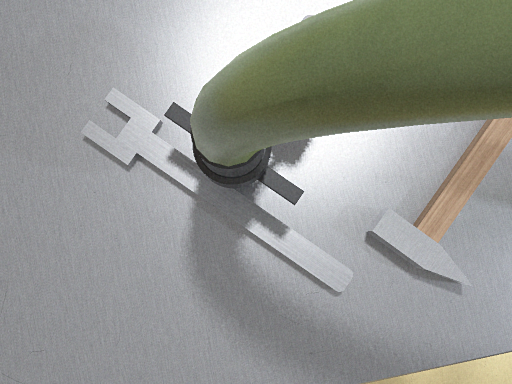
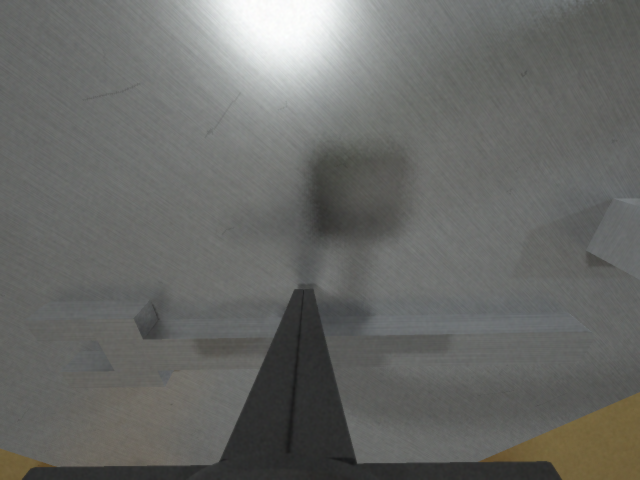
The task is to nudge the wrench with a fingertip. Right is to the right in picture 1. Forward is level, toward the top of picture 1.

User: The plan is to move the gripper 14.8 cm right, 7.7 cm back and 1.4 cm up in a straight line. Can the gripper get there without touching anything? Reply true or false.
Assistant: false
